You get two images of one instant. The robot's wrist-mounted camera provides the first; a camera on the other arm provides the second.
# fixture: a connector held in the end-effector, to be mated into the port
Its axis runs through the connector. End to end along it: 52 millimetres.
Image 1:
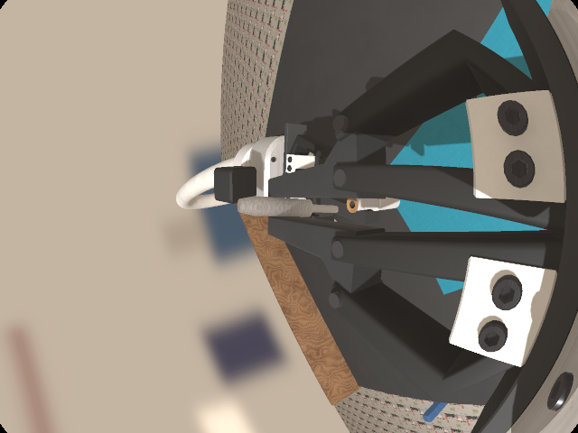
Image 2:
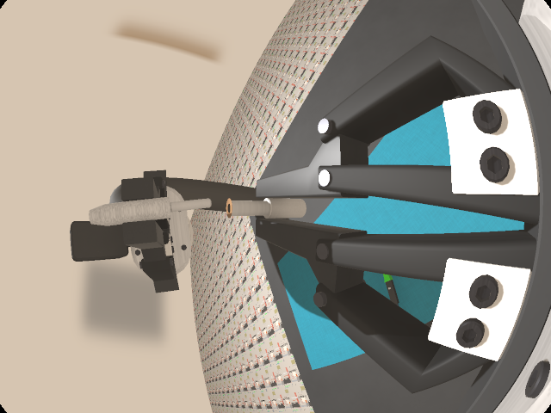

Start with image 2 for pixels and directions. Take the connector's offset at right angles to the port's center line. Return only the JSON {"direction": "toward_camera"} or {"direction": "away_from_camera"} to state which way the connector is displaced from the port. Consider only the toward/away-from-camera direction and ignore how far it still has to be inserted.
{"direction": "toward_camera"}

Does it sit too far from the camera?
No.

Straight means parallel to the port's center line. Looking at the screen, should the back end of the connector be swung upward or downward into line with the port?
upward

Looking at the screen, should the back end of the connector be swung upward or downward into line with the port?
upward

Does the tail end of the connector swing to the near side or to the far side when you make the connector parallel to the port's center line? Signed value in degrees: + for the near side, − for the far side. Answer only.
-2

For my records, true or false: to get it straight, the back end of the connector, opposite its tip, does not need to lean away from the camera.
False
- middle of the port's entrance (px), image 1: (352, 204)
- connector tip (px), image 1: (336, 209)
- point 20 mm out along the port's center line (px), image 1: (323, 207)
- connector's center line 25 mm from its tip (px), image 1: (295, 207)
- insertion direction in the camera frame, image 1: [0.88, -0.10, 0.46]
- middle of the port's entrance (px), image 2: (229, 208)
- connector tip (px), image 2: (210, 202)
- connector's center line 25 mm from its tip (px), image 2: (153, 209)
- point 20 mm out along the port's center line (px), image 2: (185, 208)
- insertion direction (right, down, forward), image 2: [0.87, 0.00, 0.50]
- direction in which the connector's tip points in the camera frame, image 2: [0.84, -0.11, 0.53]
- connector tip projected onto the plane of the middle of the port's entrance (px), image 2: (230, 202)
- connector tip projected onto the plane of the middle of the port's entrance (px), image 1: (349, 208)
